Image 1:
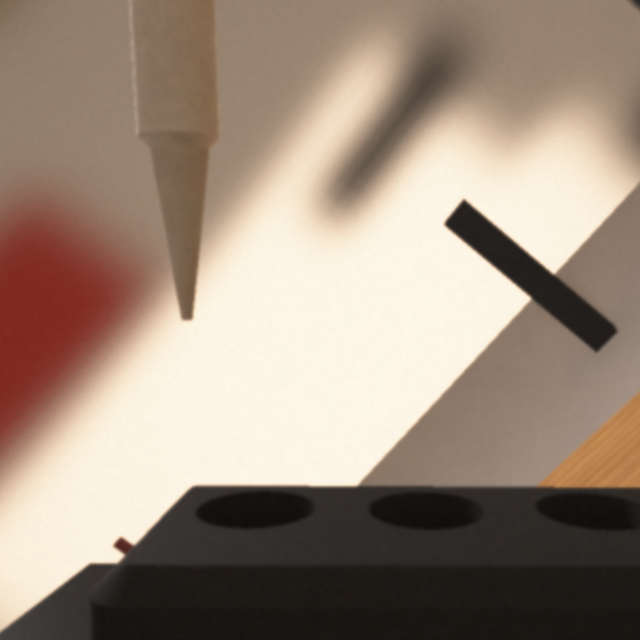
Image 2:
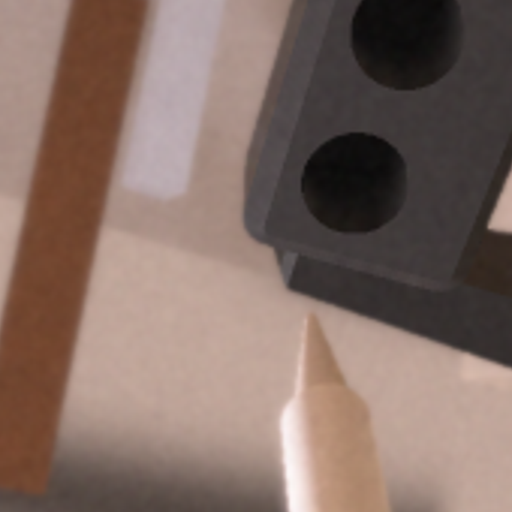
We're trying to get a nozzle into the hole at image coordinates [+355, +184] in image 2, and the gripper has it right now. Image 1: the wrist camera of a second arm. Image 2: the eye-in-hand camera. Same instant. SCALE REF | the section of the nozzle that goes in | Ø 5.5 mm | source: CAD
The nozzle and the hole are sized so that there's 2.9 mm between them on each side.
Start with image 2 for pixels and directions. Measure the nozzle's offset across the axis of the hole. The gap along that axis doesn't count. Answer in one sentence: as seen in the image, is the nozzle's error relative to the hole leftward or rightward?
Its error is leftward.
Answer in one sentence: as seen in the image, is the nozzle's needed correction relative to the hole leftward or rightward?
Its needed correction is rightward.
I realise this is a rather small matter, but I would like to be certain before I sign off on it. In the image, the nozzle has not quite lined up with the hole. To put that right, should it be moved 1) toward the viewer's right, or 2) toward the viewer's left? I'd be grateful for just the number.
1
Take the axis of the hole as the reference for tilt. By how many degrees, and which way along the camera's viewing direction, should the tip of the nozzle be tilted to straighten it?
2° away from the camera
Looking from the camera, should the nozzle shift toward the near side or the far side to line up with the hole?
Near side
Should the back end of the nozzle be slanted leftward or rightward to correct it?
It should be slanted leftward.
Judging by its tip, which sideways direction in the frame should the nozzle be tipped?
Right
